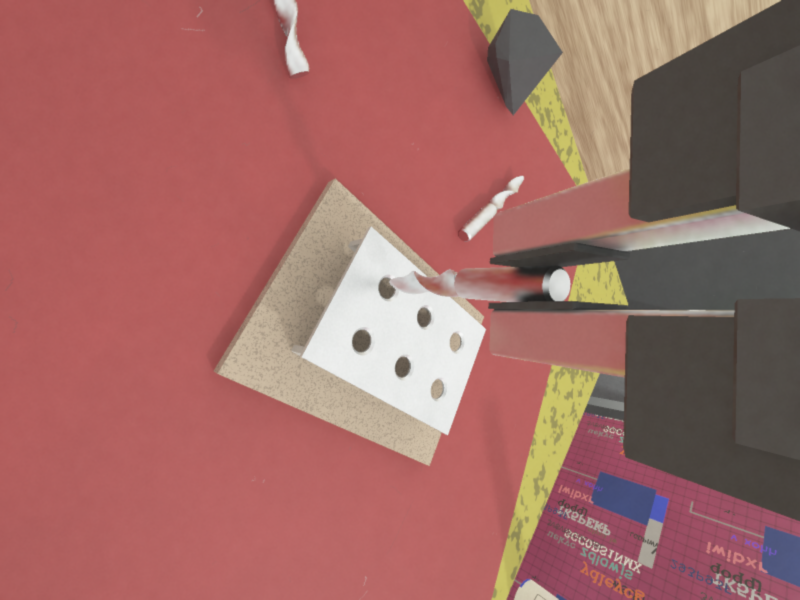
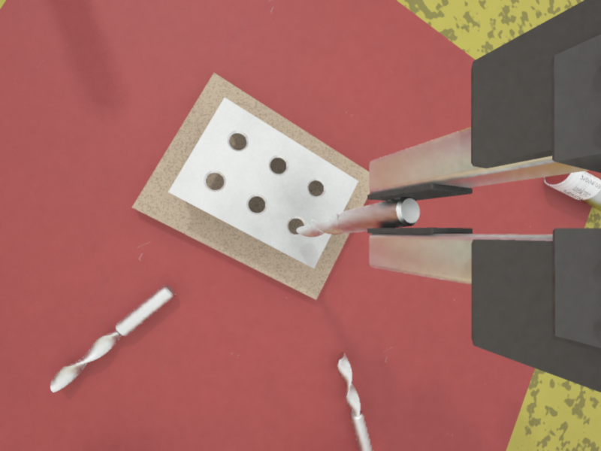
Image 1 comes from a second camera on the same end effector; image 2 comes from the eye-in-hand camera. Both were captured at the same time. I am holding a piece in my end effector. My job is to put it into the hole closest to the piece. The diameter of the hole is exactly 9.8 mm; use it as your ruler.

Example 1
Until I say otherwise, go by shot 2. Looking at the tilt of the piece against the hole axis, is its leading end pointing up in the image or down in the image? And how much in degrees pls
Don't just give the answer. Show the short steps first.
Leading end at (303, 229)
50 mm back along its center line: (356, 220)
If it were straight, that would be at (335, 229)
The difference has a component of 9.3 px up in the image
At about 2.58 px/mm, that's 9.3 / 2.58 = 3.6 mm
Its rear end leans asin(3.6 / 50) = 4° that way, so its leading end points down in the image
=> Down, 4°

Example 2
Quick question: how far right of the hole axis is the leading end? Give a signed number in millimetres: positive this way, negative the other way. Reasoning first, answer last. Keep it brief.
Leading end at (303, 229), hole at (296, 226)
Gap along the axis ≈ 9.5 mm
Pushed straight in, it lands at (299, 229)
Its miss has a component of 3.4 px right
Scale that way ≈ 1.65 px/mm
Offset = 3.4 / 1.65 = 2.1 mm
=> 2.1

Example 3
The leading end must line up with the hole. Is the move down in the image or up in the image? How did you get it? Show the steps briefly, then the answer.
Leading end at (303, 229), hole at (296, 226)
Gap along the axis ≈ 9.5 mm
Pushed straight in, it lands at (299, 229)
Its miss has a component of 3.5 px down in the image
Scale that way ≈ 1.69 px/mm
Offset = 3.5 / 1.69 = 2.1 mm
=> Up

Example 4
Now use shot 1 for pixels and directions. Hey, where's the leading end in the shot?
(399, 282)

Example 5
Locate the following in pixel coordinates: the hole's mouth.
(388, 288)

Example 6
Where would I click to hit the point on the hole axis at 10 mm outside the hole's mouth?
(403, 287)

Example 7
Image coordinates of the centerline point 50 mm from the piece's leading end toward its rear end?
(479, 283)

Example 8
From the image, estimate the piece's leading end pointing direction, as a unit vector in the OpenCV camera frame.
[-0.48, -0.07, 0.87]

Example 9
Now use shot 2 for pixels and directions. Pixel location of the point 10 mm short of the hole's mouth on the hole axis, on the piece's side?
(300, 226)

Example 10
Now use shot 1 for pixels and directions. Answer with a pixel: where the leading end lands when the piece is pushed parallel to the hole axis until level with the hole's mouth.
(385, 283)
